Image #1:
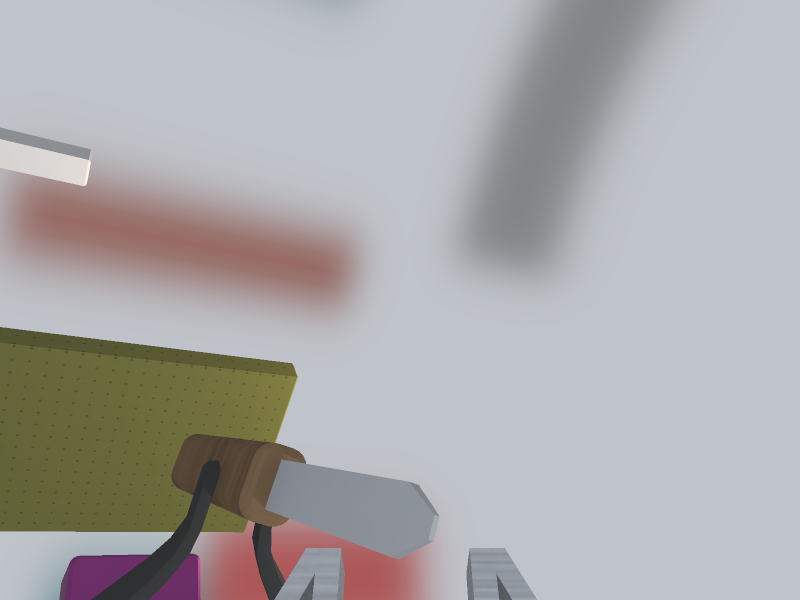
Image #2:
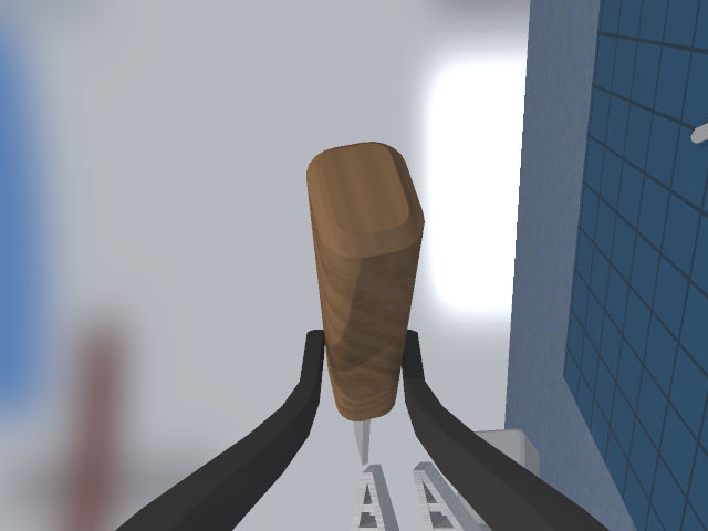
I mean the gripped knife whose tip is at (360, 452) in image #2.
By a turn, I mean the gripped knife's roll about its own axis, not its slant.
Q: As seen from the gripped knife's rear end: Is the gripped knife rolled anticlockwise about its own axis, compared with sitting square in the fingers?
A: Yes
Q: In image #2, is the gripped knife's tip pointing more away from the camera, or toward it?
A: Away
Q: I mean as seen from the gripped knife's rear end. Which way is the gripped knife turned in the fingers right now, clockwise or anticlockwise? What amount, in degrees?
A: Anticlockwise, 13.5°
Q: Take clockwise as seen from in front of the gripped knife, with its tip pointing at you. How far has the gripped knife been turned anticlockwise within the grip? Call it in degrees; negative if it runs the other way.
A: -13.5
